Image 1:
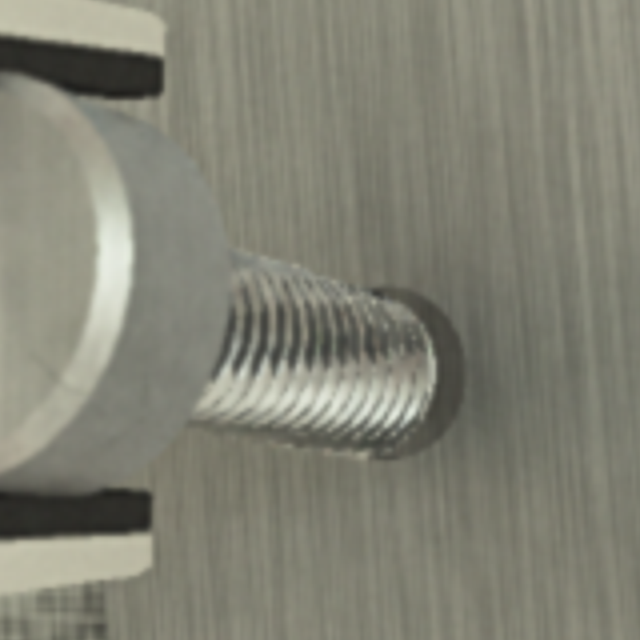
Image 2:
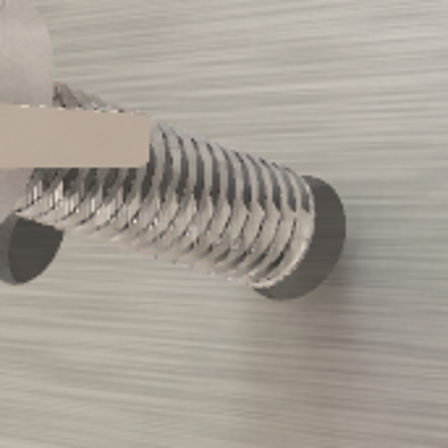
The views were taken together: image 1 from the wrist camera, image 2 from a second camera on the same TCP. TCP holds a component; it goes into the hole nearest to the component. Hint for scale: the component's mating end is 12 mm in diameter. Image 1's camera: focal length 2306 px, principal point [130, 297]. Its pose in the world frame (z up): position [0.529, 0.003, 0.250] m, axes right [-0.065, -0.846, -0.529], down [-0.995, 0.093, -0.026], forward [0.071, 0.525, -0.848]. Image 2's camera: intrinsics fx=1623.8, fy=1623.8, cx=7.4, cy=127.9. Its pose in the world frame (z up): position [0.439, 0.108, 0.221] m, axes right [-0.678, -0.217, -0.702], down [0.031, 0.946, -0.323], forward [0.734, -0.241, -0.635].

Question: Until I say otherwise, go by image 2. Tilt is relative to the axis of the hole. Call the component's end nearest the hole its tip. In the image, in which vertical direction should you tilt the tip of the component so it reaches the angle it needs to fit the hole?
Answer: Down
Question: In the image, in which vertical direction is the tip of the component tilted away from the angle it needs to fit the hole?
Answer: Up
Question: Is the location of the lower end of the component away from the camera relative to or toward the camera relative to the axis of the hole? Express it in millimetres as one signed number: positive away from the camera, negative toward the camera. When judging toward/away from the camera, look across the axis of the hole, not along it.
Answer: -0.2
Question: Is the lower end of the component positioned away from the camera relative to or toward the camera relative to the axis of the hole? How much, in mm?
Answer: toward, 0.2 mm
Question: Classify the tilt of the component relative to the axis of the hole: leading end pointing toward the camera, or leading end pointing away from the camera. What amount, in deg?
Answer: toward, 6°
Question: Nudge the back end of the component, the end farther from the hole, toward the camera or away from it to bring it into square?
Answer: Toward the camera
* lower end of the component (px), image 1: [364, 376]
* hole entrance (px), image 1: [386, 373]
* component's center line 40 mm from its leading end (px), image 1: [17, 289]
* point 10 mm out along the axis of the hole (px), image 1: [321, 373]
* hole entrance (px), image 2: [290, 237]
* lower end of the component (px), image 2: [271, 228]
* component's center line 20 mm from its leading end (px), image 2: [110, 173]
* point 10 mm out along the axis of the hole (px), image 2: [226, 206]
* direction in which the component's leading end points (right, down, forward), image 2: [0.79, 0.27, 0.55]
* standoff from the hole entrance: 3.3 mm
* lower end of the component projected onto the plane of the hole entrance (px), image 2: [292, 238]
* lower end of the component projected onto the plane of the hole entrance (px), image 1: [385, 375]
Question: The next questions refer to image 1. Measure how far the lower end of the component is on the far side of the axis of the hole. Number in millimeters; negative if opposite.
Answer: +0.1
